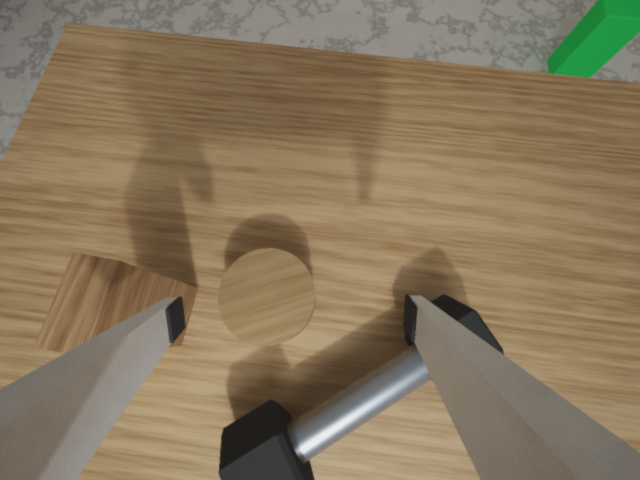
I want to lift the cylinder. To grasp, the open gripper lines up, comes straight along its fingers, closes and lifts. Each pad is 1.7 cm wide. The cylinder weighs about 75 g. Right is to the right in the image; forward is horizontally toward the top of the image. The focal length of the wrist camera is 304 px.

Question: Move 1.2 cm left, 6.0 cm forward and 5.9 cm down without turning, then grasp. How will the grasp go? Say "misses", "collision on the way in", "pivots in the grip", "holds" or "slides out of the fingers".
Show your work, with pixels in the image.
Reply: Open fingertips: (212, 231) and (359, 230)
Their height above the table: 3.5 cm
Way in: clear.
Between the pads: nothing. They close 0.3 cm to the side of it.
Answer: misses
